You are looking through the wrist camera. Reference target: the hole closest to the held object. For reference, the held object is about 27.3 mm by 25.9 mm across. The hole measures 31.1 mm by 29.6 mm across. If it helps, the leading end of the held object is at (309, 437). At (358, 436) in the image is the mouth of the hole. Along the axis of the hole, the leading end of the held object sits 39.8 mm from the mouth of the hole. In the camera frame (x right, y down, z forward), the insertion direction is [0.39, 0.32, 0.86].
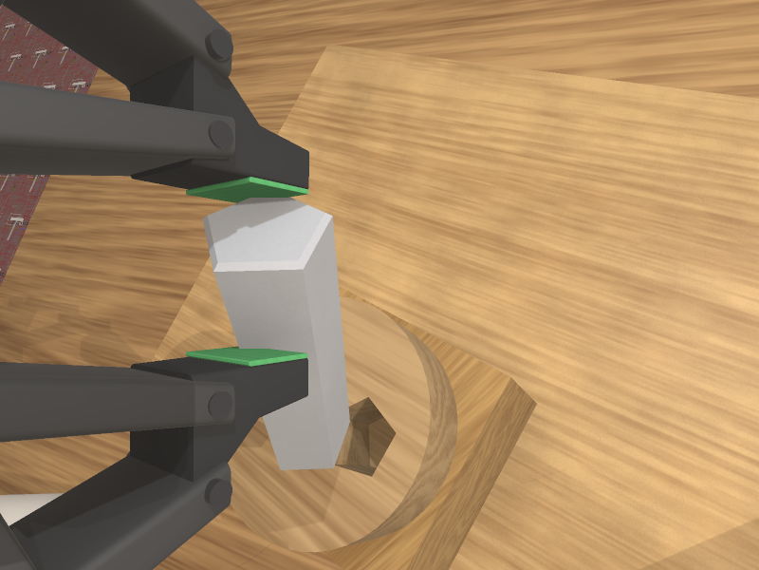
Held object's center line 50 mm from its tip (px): (290, 347)
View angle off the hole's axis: 26°
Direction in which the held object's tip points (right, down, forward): [0.00, 0.68, 0.73]
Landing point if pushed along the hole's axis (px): (360, 444)
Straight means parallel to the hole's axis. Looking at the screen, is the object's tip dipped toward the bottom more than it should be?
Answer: Yes
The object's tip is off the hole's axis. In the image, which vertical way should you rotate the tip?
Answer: Up
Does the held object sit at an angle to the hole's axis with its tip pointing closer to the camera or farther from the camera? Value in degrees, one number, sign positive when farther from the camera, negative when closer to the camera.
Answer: 20
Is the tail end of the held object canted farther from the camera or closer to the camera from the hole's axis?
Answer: Closer
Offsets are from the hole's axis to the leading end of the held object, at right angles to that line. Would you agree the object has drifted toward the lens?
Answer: Yes
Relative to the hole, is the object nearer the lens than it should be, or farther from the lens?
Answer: Nearer
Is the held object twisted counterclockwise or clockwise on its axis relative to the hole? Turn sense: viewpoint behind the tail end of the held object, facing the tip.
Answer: Counterclockwise
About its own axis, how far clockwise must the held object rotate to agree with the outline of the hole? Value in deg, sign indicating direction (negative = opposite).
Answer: 22
